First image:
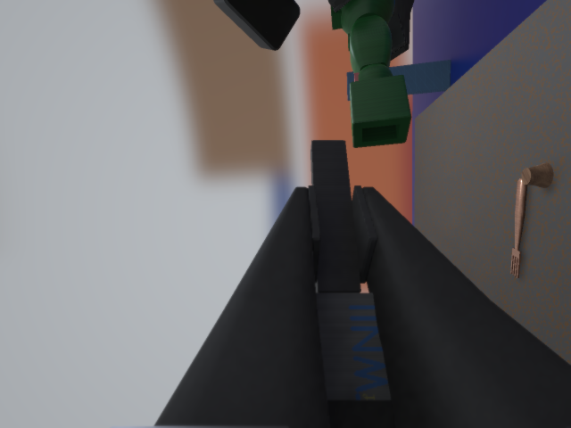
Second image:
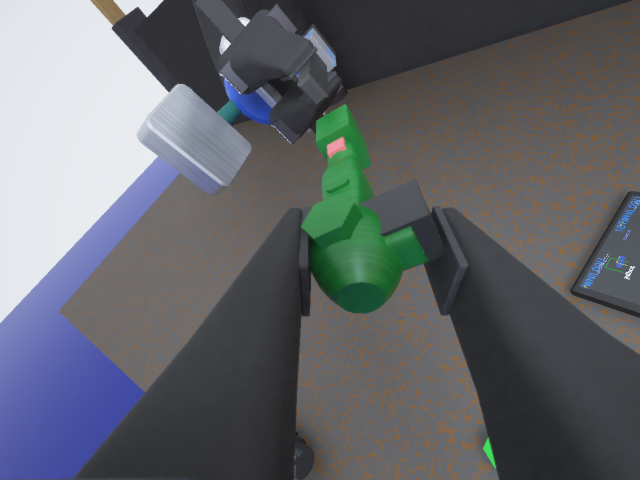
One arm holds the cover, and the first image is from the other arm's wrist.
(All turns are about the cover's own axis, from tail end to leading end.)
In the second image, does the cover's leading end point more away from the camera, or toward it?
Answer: Away
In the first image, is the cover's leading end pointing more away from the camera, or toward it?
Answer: Toward
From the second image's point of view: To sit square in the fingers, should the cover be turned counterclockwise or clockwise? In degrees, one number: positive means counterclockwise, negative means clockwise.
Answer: -30
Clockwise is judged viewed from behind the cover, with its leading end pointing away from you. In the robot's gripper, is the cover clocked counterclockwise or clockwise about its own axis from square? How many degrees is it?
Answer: Counterclockwise, 30°
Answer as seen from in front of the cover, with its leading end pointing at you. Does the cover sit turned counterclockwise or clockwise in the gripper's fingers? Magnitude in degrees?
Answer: Clockwise, 30°
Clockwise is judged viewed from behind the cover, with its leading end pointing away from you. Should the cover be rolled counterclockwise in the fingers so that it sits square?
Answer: No
